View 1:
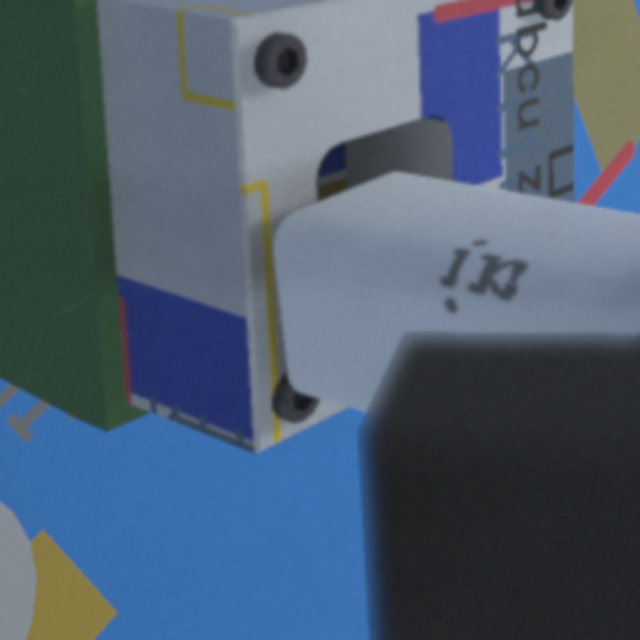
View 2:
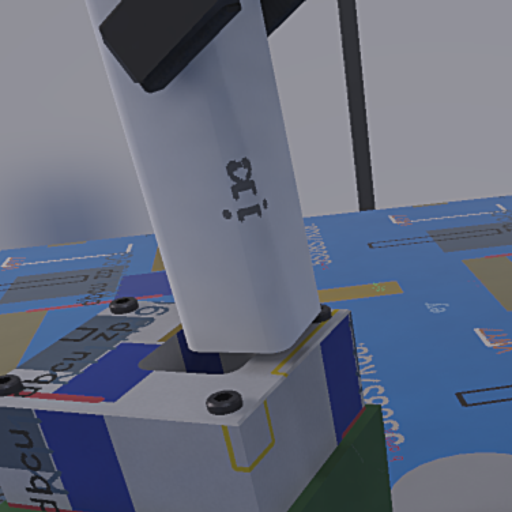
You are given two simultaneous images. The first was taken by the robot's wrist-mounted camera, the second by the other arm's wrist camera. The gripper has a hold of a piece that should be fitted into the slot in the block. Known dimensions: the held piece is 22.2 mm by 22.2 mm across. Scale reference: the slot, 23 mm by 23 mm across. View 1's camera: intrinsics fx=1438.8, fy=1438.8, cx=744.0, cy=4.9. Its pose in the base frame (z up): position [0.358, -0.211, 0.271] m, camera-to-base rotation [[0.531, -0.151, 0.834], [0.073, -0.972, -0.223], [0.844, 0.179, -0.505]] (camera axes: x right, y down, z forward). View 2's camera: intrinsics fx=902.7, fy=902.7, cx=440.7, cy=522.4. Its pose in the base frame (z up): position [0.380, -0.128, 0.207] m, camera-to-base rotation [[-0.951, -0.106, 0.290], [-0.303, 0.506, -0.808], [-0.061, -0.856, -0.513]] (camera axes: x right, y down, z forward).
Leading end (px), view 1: [353, 279]
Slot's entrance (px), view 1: [389, 216]
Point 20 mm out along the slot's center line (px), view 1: [510, 247]
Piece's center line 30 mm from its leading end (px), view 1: [547, 324]
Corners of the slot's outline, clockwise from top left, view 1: [314, 150], [451, 109], [455, 275], [322, 333]
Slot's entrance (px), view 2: [209, 347]
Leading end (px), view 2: [256, 327]
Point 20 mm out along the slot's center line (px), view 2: [185, 250]
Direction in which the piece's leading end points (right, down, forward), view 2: [0.11, 0.80, 0.60]
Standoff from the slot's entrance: 2.7 mm
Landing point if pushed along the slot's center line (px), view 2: [259, 339]
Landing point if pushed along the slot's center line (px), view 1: [337, 274]
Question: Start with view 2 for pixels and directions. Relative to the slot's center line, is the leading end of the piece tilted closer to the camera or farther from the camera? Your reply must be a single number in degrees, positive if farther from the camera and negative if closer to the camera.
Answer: 2
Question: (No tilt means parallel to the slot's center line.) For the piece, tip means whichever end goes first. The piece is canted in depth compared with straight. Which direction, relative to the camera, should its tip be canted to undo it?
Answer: Toward the camera
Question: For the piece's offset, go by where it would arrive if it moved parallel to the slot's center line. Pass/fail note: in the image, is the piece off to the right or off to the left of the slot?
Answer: Off to the right
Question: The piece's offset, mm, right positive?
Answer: 10.0 mm
